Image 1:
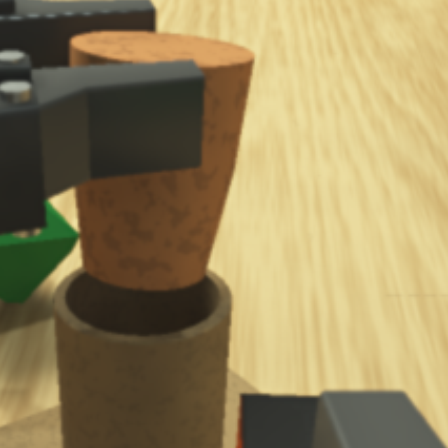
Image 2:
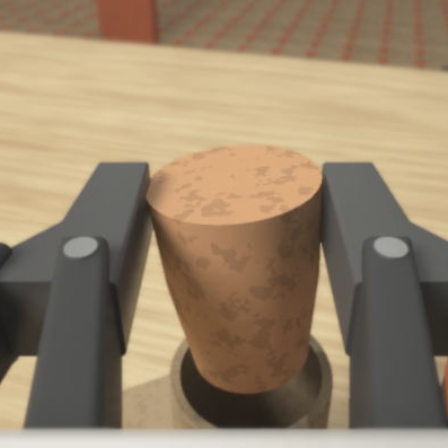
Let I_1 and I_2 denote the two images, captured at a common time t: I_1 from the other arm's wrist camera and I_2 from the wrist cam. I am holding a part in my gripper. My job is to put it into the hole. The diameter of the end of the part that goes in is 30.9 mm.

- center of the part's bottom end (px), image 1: (143, 265)
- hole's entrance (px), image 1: (142, 294)
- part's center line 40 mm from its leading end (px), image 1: (162, 54)
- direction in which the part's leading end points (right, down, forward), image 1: [-0.06, 0.86, 0.51]
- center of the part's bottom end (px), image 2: (250, 347)
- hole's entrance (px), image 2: (250, 369)
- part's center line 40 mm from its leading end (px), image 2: (233, 185)
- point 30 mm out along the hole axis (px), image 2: (252, 266)
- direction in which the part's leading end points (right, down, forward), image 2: [0.09, 0.90, 0.43]
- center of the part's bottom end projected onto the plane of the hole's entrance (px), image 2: (250, 368)
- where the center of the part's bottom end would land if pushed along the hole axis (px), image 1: (143, 294)

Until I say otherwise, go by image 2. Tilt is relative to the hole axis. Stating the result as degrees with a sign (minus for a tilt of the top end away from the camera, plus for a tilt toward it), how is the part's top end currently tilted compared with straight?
-5°

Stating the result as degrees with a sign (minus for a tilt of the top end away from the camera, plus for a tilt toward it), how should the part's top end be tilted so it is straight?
+5°

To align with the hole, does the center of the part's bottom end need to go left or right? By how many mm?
0 mm
